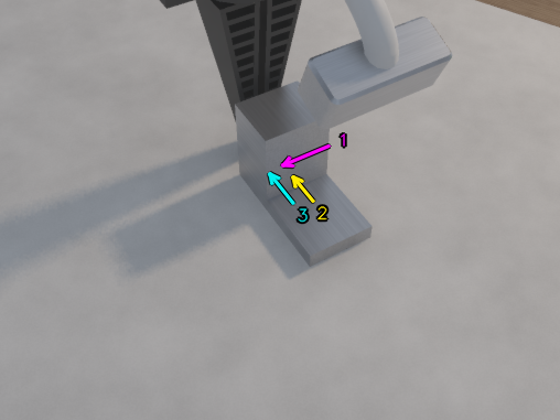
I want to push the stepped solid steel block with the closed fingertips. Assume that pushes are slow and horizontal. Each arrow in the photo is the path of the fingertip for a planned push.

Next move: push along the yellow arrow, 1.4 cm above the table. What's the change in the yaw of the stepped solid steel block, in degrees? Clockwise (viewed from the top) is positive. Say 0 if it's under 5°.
0
